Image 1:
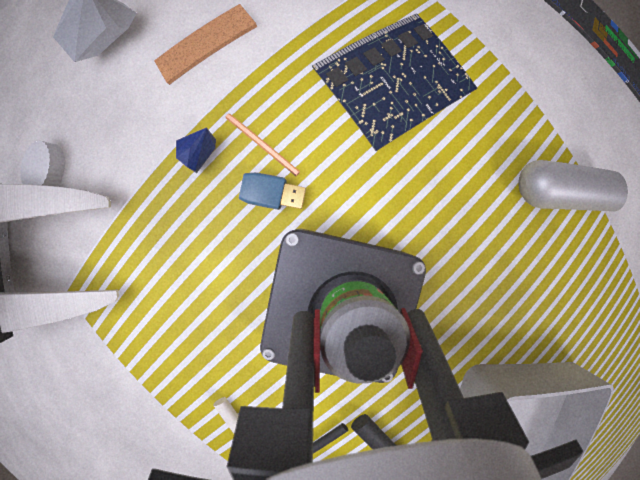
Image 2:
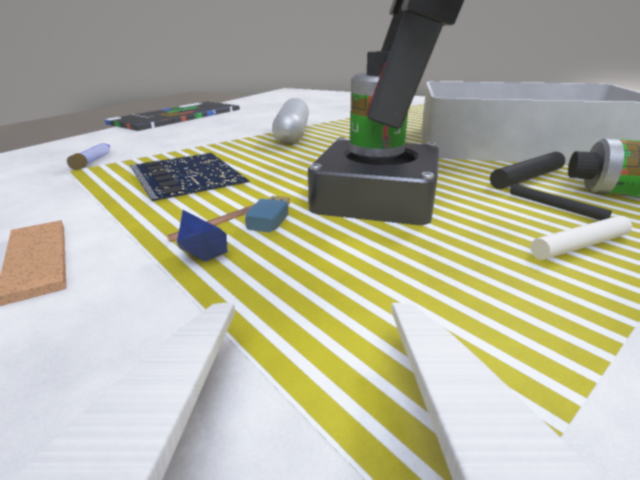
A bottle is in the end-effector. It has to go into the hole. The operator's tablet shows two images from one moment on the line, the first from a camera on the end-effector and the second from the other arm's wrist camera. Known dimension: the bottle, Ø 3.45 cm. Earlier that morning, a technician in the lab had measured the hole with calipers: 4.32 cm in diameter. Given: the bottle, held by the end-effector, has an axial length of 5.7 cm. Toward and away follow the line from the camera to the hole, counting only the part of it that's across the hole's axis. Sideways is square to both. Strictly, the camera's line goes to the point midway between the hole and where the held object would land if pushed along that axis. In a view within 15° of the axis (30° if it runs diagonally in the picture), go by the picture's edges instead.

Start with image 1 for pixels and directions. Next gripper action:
It's lined up and straight, so push it straight in.
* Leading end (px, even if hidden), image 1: (354, 312)
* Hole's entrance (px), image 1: (353, 316)
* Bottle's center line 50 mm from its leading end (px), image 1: (368, 350)
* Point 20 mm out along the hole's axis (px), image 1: (357, 329)
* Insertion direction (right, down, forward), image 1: [0.00, -0.07, 1.00]
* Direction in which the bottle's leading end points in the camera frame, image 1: [0.00, -0.07, 1.00]
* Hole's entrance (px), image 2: (380, 153)
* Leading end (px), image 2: (376, 152)
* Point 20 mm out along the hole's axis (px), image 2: (382, 121)
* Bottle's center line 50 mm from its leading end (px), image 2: (381, 65)
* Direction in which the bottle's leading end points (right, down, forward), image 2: [0.01, 0.88, 0.47]
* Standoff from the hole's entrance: 0.001 m
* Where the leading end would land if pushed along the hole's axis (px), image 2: (376, 153)
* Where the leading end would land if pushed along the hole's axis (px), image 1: (353, 311)
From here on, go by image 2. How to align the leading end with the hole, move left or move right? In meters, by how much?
Right, 0.003 m
